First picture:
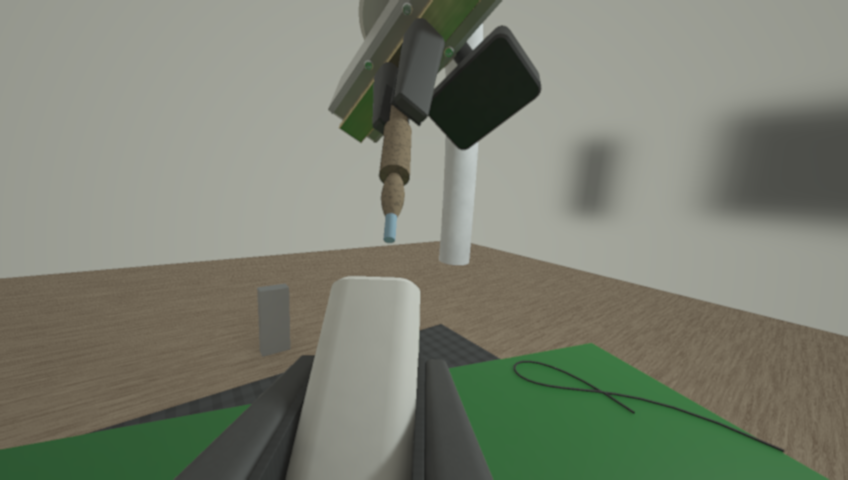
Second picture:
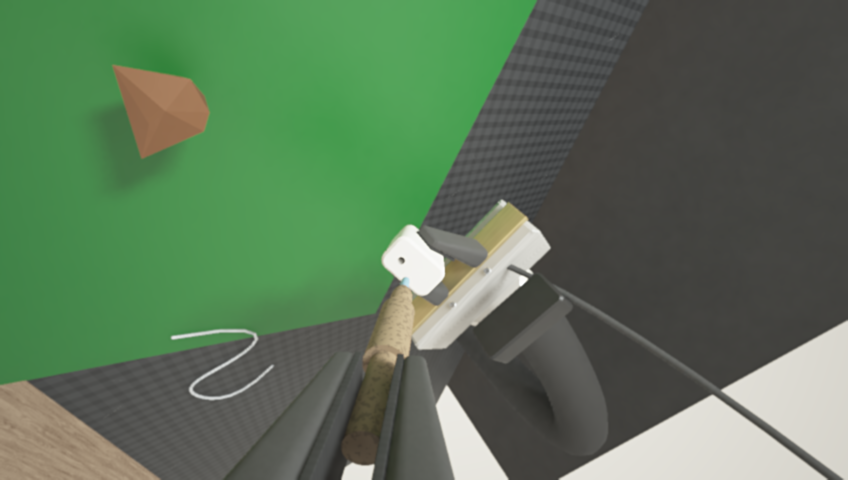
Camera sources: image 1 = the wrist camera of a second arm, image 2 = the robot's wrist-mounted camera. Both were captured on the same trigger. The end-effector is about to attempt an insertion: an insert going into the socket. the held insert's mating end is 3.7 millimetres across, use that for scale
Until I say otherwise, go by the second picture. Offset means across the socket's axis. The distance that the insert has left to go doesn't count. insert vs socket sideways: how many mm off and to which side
4.8 mm, right
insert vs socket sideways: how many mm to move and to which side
4.8 mm, left
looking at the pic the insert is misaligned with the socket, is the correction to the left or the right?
to the left
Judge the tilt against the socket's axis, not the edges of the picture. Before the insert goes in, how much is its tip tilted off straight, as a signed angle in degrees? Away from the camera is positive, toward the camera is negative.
-2°
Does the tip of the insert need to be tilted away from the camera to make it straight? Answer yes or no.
yes
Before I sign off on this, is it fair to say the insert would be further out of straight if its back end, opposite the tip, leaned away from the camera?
Yes
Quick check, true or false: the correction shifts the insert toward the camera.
True
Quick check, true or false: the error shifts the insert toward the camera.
False
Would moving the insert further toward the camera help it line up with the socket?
Yes
